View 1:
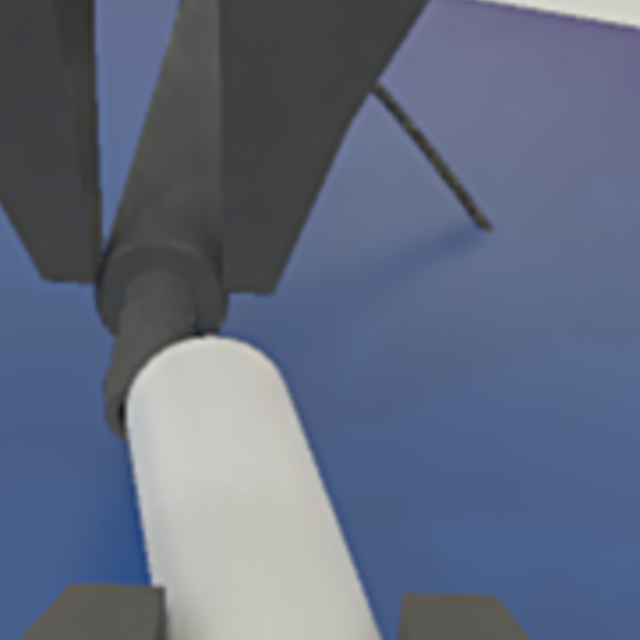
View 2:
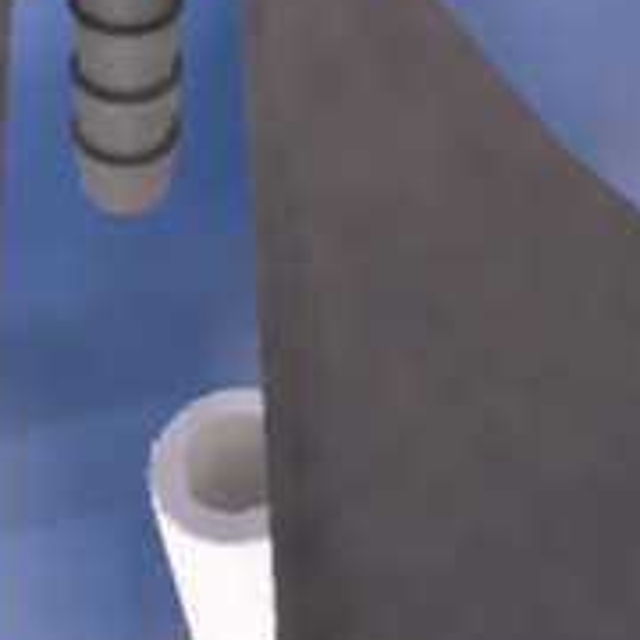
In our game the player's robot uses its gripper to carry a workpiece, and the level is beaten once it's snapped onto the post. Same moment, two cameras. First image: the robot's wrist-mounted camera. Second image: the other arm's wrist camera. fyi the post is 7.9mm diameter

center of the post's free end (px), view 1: (136, 416)
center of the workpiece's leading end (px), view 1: (207, 411)
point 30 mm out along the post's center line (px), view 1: (91, 624)
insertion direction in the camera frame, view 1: [0.01, -0.64, 0.77]
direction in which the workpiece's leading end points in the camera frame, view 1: [-0.19, -0.58, 0.79]
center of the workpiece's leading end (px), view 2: (236, 460)
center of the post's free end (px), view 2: (125, 181)
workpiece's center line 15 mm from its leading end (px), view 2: (266, 587)
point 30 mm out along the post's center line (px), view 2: (125, 430)
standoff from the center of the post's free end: 16.4 mm
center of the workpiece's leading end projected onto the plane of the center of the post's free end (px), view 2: (247, 312)
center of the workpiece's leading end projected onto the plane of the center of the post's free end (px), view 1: (221, 313)
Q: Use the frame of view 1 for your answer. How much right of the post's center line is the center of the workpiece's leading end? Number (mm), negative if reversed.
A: 6.1
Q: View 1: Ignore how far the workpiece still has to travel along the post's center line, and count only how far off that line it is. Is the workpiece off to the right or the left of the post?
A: It's off to the right.
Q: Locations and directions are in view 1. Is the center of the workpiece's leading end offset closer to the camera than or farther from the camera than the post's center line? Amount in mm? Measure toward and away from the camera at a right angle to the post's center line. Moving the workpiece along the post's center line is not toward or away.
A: closer, 12.7 mm
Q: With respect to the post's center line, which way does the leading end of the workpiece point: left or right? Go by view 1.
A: left
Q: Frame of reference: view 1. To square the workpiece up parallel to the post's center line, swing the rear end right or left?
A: left
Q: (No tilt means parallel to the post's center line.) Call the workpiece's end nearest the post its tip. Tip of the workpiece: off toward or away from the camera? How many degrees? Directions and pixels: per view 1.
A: Away, 6.4°
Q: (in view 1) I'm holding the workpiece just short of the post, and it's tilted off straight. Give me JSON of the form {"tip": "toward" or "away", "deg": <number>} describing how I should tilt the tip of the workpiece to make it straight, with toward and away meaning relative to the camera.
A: {"tip": "toward", "deg": 6.4}
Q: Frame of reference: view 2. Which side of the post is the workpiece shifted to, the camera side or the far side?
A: The camera side, 11.1 mm.
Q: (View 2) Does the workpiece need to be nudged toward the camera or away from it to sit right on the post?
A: Away from it
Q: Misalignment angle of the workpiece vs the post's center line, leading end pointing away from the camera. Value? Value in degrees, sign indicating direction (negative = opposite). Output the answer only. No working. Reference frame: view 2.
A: 3.9
